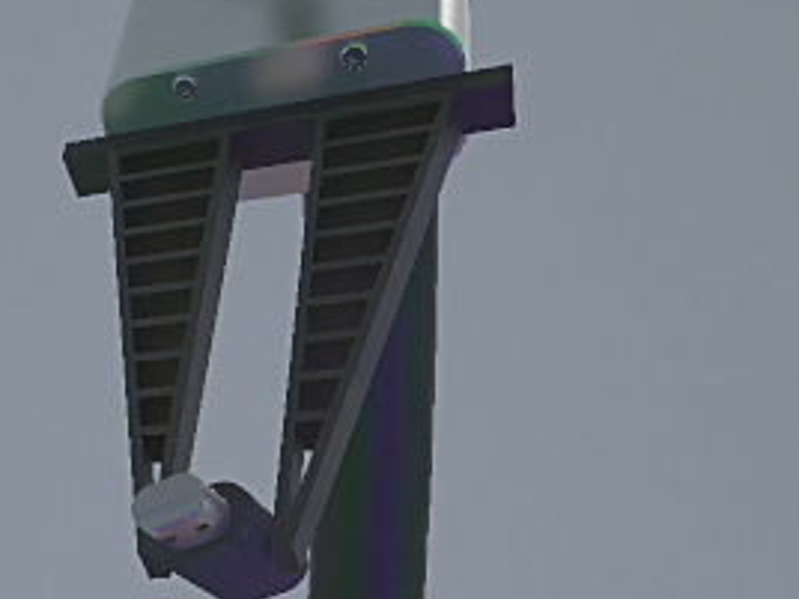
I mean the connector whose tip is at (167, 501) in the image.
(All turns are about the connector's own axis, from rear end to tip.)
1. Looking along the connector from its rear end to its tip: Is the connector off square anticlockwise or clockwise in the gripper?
clockwise
